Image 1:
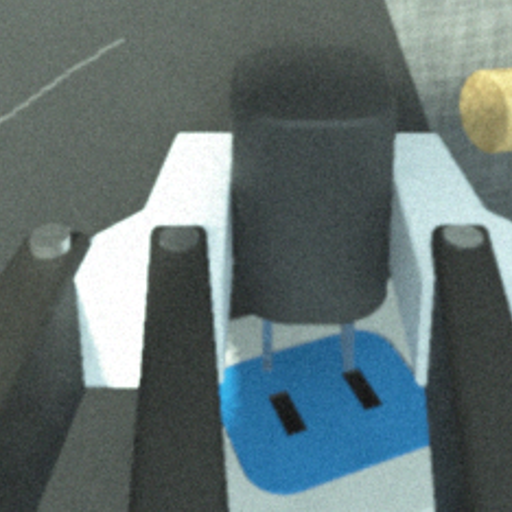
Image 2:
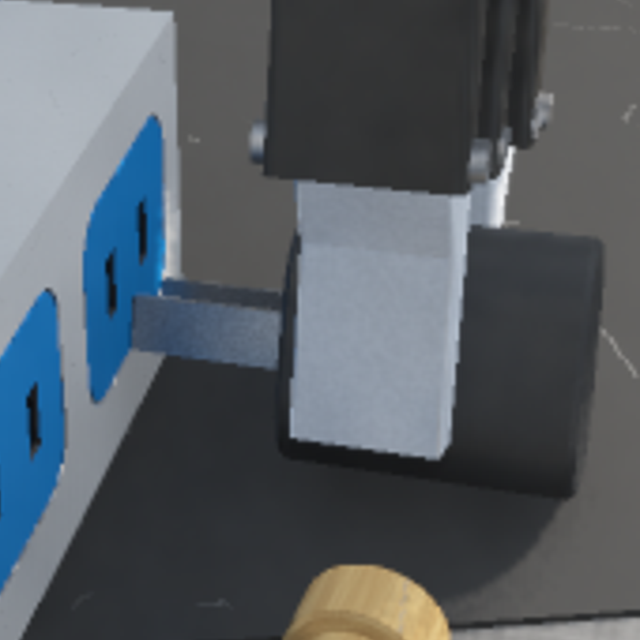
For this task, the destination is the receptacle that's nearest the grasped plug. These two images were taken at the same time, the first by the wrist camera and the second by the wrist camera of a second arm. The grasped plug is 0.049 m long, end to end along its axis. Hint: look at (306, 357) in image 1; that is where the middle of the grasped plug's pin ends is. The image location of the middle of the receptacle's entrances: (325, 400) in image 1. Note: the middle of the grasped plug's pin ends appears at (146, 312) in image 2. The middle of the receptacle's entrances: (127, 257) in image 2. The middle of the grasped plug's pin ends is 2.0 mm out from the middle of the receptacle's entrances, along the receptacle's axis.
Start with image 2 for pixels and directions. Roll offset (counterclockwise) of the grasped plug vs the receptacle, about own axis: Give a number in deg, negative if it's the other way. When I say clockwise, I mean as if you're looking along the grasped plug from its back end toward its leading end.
-22
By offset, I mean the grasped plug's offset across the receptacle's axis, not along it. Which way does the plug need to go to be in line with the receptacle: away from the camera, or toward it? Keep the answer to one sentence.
It needs to go toward the camera.
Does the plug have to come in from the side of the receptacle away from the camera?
Yes
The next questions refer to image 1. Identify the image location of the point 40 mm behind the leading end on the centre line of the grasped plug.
(310, 134)
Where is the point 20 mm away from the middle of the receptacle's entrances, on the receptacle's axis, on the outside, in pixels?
(329, 290)
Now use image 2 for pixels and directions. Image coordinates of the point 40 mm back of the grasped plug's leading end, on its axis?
(505, 357)
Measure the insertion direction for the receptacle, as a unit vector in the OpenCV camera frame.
[-0.91, -0.10, 0.40]
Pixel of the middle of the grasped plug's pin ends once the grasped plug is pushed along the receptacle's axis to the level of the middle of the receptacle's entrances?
(129, 310)
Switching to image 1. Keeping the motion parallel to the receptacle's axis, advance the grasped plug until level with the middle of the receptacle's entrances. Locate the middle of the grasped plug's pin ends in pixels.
(306, 368)
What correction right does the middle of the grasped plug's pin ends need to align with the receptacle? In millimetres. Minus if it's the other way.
+3
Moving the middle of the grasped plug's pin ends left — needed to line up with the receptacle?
No
